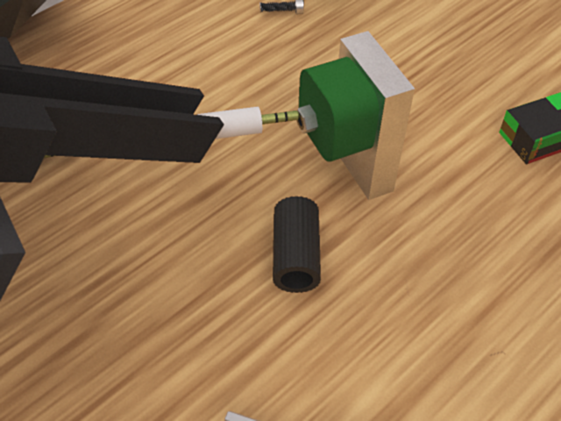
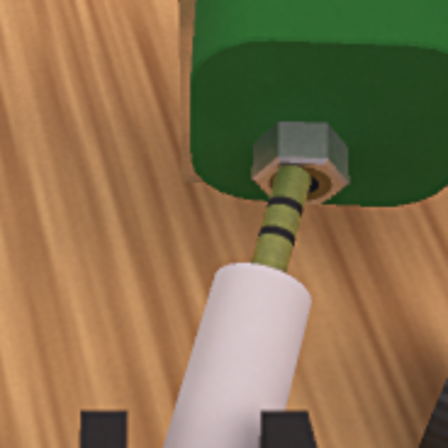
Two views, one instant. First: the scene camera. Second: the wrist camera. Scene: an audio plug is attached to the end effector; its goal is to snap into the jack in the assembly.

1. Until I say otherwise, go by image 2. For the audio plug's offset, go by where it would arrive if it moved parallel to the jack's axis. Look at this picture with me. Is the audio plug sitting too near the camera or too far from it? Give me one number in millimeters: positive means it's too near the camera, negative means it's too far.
+2.7 mm

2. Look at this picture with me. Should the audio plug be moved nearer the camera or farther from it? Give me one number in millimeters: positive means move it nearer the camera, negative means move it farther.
-2.7 mm

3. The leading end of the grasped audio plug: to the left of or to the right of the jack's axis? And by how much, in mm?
Left, 0.6 mm

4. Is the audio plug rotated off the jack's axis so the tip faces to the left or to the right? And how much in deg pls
Right, 12°

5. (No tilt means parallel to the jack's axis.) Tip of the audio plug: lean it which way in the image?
Left

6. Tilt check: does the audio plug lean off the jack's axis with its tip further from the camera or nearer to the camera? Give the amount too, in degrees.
Further, 2°
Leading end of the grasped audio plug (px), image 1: (298, 115)
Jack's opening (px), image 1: (300, 121)
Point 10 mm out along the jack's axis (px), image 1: (274, 129)
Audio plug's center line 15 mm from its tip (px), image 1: (256, 120)
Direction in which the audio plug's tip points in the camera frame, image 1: [0.98, -0.14, 0.16]
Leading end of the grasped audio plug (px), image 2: (294, 172)
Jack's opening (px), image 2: (300, 184)
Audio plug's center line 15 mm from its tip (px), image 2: (259, 300)
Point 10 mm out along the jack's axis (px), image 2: (300, 270)
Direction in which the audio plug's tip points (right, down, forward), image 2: [0.31, -0.75, 0.58]
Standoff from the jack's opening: 0.4 mm
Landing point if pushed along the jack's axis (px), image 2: (294, 169)
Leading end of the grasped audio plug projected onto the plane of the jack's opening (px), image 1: (299, 114)

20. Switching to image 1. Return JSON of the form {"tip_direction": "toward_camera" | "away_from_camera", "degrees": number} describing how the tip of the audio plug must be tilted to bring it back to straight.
{"tip_direction": "away_from_camera", "degrees": 7}

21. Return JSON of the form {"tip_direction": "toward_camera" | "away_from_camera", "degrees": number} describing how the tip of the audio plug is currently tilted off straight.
{"tip_direction": "toward_camera", "degrees": 7}
